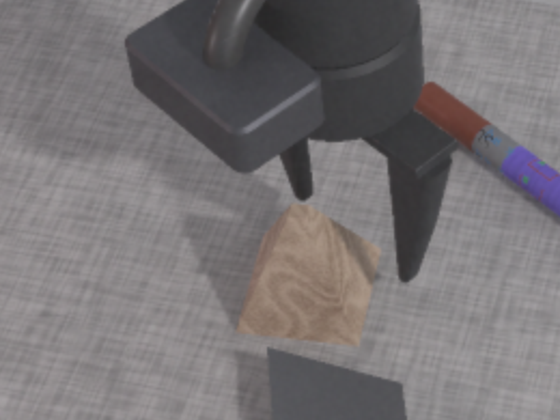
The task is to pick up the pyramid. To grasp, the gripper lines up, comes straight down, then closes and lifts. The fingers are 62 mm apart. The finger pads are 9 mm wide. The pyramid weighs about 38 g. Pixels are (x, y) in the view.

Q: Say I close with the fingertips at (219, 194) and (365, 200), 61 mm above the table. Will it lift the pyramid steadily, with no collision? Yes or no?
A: No
